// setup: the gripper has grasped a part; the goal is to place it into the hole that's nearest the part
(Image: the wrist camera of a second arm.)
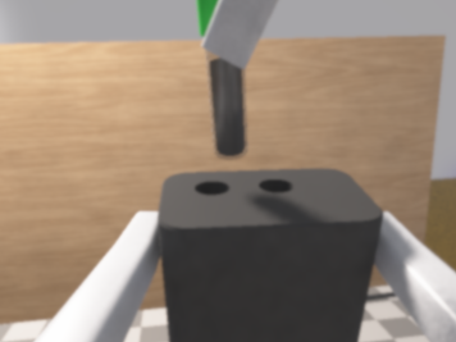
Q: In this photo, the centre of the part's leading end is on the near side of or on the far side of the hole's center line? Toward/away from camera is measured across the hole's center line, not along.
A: Far side

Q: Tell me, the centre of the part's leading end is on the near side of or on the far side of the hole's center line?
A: Far side

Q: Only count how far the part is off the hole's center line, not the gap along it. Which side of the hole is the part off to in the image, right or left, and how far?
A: Right, 5.2 mm

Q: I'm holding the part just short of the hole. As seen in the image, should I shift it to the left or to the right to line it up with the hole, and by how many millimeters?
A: To the left, 5.2 mm

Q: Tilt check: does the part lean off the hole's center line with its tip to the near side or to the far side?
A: Far side
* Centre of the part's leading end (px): (231, 153)
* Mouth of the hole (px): (212, 187)
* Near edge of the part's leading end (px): (231, 159)
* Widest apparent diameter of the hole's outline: 35 px
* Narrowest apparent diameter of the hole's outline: 14 px
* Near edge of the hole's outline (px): (211, 195)
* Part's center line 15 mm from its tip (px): (227, 98)
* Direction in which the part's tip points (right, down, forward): [0.06, 0.82, 0.57]
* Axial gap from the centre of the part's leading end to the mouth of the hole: 8.8 mm
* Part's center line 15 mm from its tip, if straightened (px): (231, 96)
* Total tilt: 8°
